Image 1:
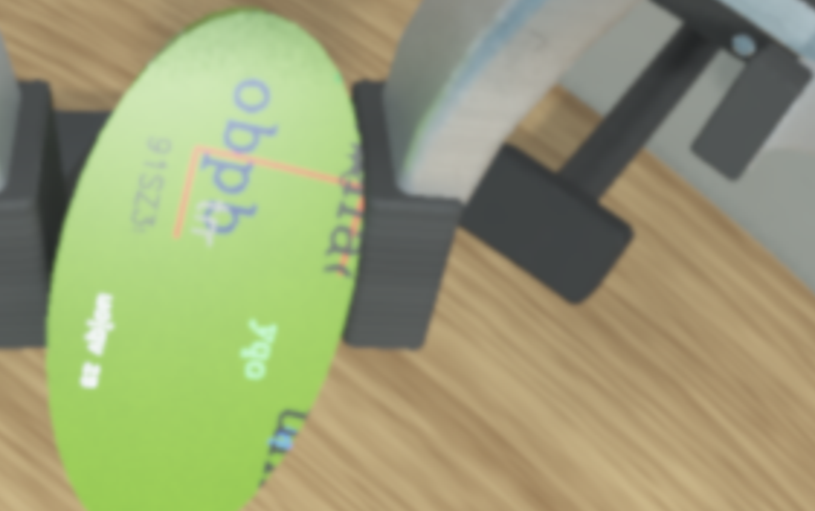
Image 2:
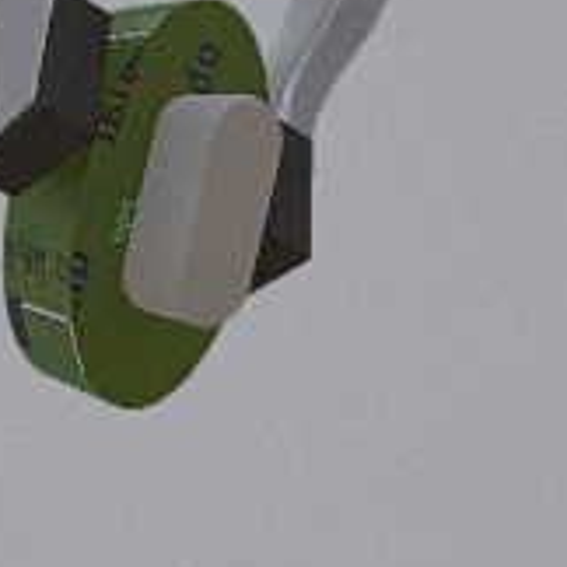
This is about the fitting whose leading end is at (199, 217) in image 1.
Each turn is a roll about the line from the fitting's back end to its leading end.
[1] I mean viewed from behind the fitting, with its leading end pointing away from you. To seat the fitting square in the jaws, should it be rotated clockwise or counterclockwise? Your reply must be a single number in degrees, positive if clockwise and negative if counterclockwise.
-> -13
